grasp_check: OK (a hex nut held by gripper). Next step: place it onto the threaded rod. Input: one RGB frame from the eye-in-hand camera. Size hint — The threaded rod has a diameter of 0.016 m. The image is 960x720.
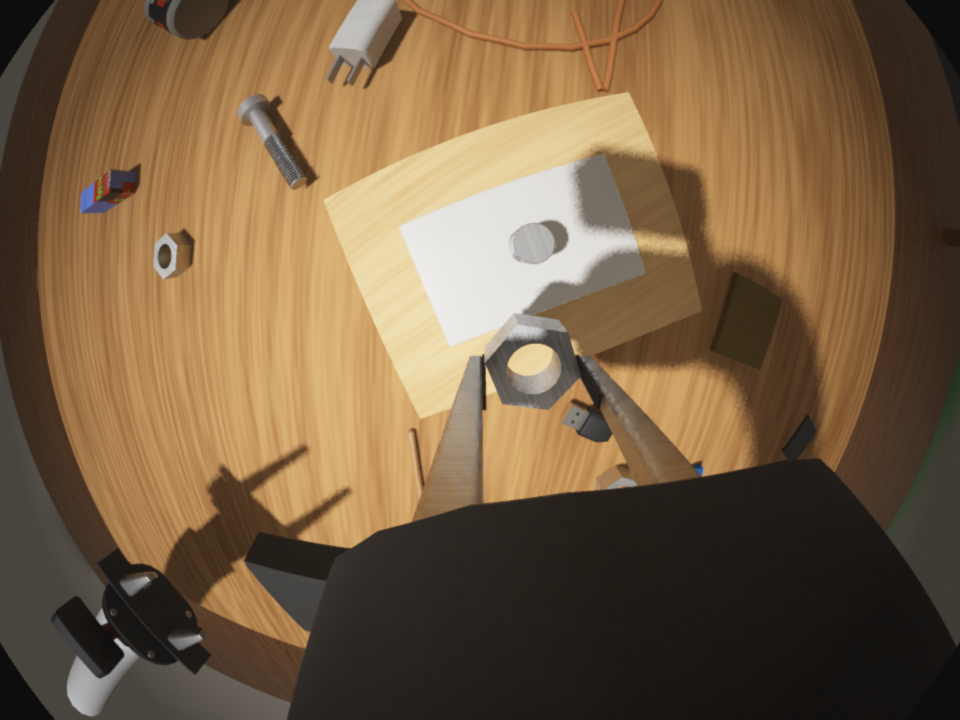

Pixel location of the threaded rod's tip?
(534, 243)
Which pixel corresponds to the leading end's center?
(528, 353)
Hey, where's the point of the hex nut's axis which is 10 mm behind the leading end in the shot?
(532, 365)
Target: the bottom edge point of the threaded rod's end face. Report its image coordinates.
(534, 262)
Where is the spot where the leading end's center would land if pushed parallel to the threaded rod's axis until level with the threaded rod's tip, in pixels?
(522, 340)
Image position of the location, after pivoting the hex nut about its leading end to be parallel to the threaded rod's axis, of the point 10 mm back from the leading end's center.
(532, 362)
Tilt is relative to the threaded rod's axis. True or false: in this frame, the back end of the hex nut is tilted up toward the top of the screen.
False
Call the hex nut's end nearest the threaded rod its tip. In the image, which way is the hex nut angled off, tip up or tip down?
Tip up
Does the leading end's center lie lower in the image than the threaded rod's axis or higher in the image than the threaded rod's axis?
lower
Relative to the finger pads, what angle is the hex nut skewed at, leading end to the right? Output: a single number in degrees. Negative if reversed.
0
